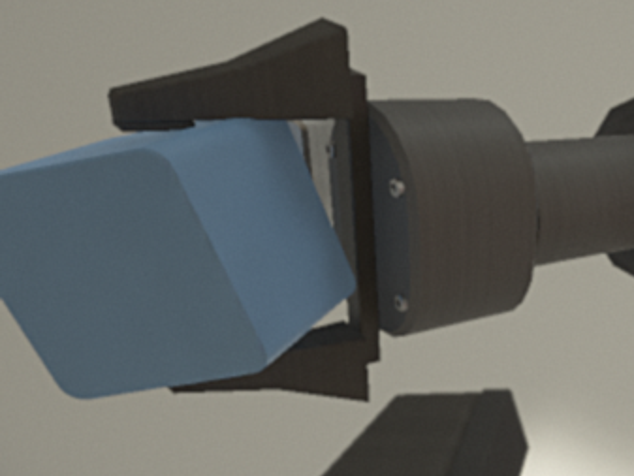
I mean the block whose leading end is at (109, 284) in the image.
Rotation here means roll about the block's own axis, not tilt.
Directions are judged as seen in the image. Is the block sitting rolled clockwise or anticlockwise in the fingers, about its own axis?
Anticlockwise
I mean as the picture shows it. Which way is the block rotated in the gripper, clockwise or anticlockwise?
Anticlockwise
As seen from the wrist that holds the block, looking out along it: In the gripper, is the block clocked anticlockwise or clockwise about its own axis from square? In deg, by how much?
19.5° clockwise
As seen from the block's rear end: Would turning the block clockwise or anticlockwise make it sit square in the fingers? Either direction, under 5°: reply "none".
Anticlockwise
